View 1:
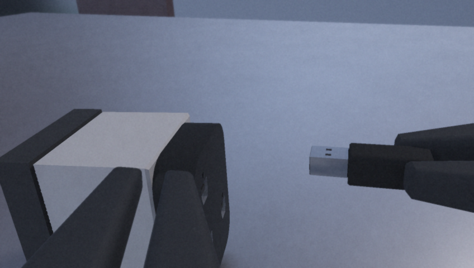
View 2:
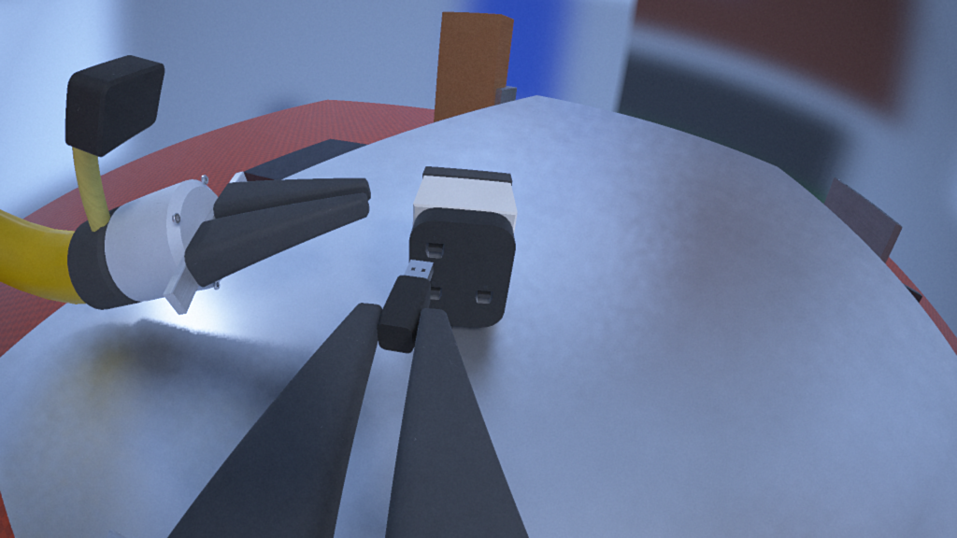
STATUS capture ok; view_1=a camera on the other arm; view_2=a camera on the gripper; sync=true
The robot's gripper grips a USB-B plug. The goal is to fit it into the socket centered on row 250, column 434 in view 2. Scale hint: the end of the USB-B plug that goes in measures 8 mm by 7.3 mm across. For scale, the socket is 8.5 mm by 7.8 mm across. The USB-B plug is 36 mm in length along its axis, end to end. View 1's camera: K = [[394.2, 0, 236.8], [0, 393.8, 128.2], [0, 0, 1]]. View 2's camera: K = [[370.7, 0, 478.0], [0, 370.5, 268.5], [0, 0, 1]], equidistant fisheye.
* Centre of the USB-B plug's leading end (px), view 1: (310, 160)
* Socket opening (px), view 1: (204, 191)
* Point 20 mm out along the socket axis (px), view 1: (259, 193)
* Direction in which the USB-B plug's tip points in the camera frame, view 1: [-0.96, -0.05, 0.26]
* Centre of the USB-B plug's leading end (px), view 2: (422, 269)
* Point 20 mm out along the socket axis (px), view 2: (430, 275)
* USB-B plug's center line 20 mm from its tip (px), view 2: (408, 304)
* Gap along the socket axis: 37.3 mm
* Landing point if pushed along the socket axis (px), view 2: (432, 222)
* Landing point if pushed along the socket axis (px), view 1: (199, 157)

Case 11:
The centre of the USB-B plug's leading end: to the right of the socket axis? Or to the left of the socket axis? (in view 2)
Left

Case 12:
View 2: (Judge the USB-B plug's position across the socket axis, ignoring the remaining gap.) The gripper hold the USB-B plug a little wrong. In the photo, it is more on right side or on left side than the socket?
Left side

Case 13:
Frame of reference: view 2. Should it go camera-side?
No.

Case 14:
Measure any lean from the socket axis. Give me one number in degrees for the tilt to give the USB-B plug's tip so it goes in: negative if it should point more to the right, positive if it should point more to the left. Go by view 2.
+5°

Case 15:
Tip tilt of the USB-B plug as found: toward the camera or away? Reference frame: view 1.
As found, the tip is tilted 5° away from the camera.

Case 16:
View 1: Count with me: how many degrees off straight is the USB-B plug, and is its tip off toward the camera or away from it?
5 degrees, away from the camera.
